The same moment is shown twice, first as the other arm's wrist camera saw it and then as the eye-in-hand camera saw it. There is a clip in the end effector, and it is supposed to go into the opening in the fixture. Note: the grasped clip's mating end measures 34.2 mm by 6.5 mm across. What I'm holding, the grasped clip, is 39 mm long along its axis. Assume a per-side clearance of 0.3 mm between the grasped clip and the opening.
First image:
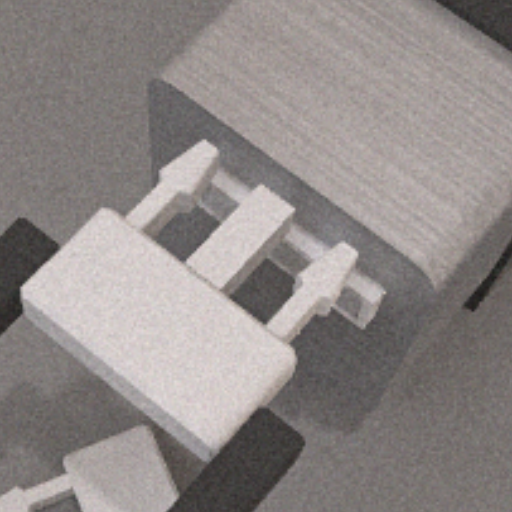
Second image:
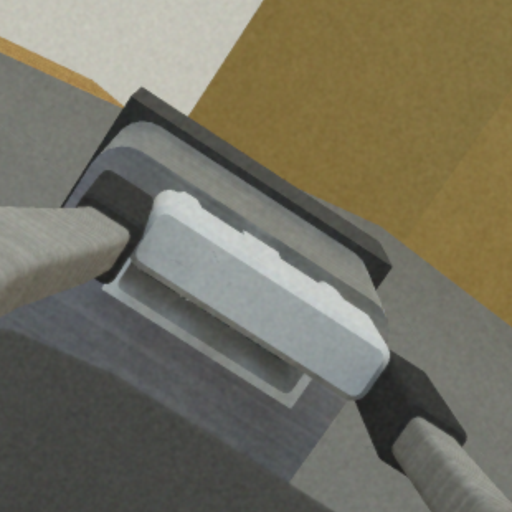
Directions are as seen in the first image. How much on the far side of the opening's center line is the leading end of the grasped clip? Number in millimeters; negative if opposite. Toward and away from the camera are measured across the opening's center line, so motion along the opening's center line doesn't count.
-12.3
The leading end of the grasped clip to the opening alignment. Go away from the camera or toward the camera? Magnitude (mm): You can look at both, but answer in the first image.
Away, 12.3 mm
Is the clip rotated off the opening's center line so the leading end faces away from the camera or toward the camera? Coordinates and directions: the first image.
Away
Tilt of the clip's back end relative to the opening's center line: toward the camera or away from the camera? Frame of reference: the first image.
Toward
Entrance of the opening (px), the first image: (278, 249)
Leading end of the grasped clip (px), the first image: (276, 206)
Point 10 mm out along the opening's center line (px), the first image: (240, 291)
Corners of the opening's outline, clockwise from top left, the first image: (199, 179), (363, 302), (356, 319), (199, 200)
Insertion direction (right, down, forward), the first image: [0.65, -0.73, 0.21]
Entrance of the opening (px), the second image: (213, 324)
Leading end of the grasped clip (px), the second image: (249, 256)
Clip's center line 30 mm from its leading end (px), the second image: (257, 293)
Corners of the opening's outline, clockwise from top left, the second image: (137, 251), (311, 363), (288, 396), (115, 286)
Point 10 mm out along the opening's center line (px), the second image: (211, 341)
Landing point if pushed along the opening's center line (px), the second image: (249, 256)
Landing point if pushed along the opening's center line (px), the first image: (278, 204)
